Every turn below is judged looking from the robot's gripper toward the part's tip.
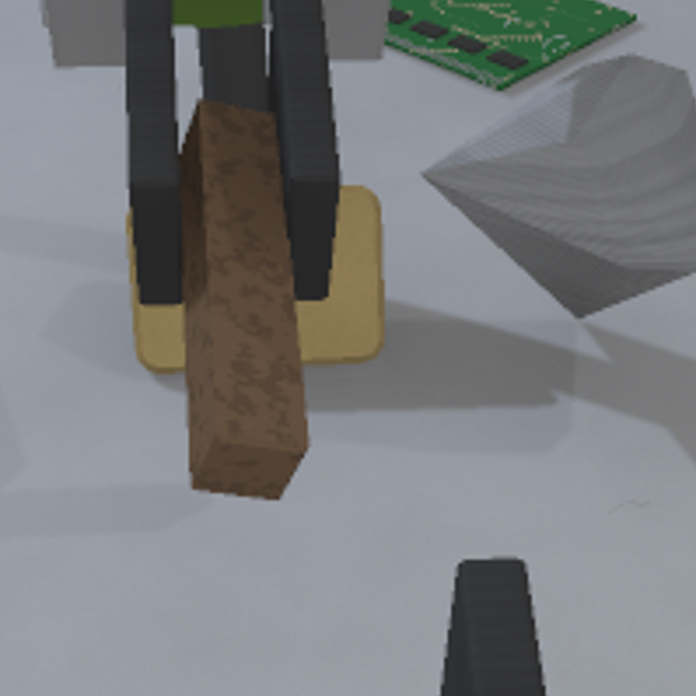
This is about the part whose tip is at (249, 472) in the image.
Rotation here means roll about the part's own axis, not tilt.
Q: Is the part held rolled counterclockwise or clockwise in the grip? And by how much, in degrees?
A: 17° counterclockwise
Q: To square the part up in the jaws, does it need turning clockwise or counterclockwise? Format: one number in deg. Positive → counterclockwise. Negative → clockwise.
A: -17
